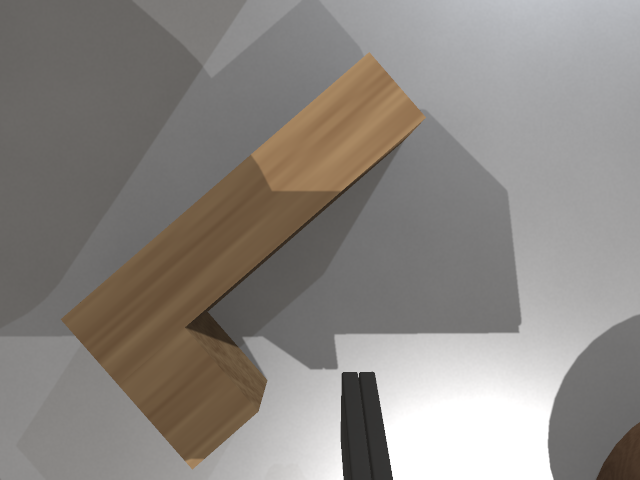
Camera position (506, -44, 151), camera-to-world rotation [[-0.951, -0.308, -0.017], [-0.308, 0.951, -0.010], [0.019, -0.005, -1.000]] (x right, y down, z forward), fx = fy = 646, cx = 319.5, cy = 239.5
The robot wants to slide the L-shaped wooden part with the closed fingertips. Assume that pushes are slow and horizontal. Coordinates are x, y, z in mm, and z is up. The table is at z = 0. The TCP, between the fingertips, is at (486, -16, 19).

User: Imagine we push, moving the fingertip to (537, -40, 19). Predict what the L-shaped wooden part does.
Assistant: It slides, and turns clockwise by about 30° (seen from above).
